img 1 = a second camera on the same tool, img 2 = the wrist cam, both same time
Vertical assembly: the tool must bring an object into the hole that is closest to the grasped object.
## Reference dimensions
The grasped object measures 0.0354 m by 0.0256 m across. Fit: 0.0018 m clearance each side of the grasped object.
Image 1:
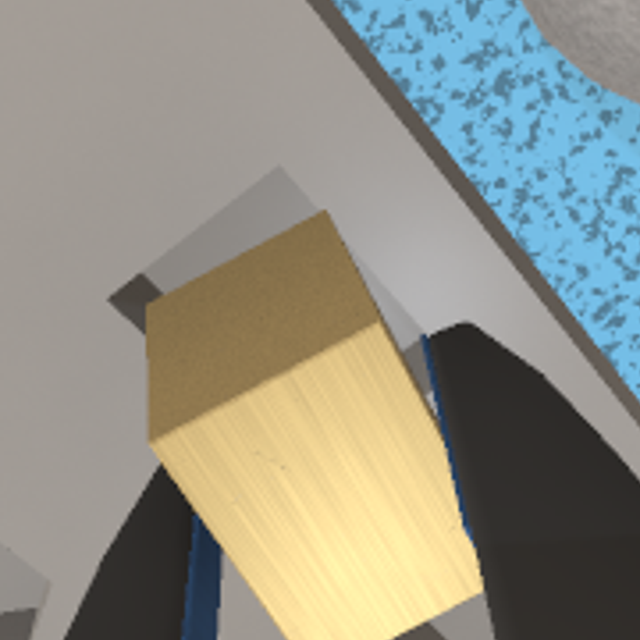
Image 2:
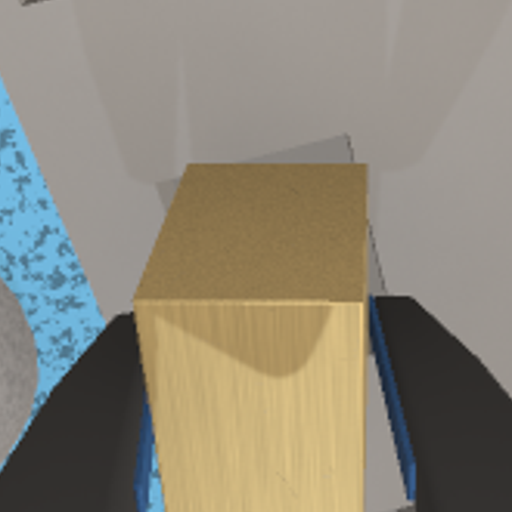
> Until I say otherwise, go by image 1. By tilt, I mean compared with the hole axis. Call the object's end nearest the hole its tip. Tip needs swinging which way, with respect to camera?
Toward the camera.
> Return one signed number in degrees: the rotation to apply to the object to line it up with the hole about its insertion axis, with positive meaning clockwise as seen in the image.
-12
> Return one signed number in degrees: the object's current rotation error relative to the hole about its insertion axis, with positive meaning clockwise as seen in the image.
12
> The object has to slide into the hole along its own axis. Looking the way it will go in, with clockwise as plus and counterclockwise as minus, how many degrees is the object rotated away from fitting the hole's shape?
+12°
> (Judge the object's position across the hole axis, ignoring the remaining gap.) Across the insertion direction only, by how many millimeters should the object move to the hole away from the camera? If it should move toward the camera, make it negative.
-2 mm
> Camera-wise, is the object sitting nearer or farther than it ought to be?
farther
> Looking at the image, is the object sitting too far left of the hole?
No
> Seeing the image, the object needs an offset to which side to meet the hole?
The left
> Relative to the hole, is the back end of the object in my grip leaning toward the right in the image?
Yes
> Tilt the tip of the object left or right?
Right
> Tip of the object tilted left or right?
Left
